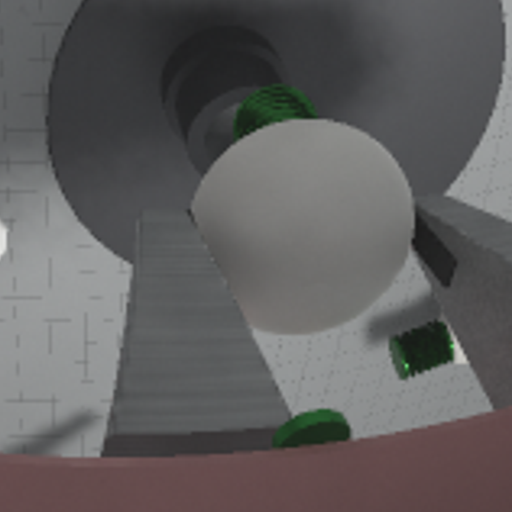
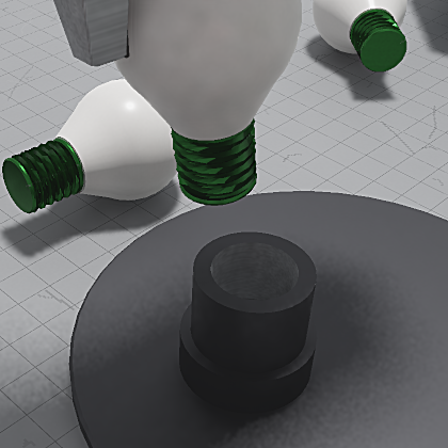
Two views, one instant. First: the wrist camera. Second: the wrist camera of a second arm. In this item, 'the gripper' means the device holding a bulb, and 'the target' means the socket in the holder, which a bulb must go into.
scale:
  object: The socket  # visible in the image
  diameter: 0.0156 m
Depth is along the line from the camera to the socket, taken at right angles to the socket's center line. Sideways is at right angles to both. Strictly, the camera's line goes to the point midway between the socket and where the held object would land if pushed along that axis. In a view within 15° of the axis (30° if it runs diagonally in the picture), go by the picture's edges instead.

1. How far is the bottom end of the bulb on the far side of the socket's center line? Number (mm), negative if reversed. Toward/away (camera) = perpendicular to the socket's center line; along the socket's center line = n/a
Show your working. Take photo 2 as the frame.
Photo 2: leading end at (217, 181), socket at (254, 270)
Photo 1: leading end at (274, 119), socket at (245, 137)
Let g be the gap along the axis, d the offset away from photo 2's camera, and s the offset to the right in photo 2
s ≈ -7.7 mm
In photo 2 it looks 14.6 mm out along the axis: 0.76 g + 0.65 d + 0.02 s = 14.6
In photo 1 it looks 5.3 mm across the axis (right is positive): 0.96 d + 0.29 s = 5.3
Solving: g = 12.7 mm, d = 7.8 mm
So: 7.8

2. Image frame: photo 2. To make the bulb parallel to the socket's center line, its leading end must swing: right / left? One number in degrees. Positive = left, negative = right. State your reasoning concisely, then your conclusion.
Leading end at (217, 181)
30 mm back along its center line: (202, 24)
If it were straight, that would be at (228, 16)
The difference has a component of 24.3 px left
At about 6.7 px/mm, that's 24.3 / 6.7 = 3.6 mm
Its tail end leans asin(3.6 / 30) = 7° that way, so its leading end points right
So: 7

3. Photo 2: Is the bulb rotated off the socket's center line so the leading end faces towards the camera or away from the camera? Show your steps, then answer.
If it were straight, the bulb would be seen about 55° from end-on
It's seen about 51° from end-on
Its tail end leans 55 - 51 = 4° towards the camera, so its leading end points away from the camera
So: away

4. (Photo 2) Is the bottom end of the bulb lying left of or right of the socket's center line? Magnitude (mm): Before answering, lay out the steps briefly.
Leading end at (217, 181), socket at (254, 270)
Gap along the axis ≈ 12.8 mm
Pushed straight in, it lands at (214, 239)
Its miss has a component of 42.7 px left
Scale that way ≈ 5.55 px/mm
Offset = 42.7 / 5.55 = 7.7 mm
So: left, 7.7 mm
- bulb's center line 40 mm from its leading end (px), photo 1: (310, 266)
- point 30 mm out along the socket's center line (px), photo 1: (287, 234)
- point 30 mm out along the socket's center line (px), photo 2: (270, 121)
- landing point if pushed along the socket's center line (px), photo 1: (256, 85)

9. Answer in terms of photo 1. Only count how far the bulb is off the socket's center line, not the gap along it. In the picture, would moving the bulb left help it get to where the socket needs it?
Yes
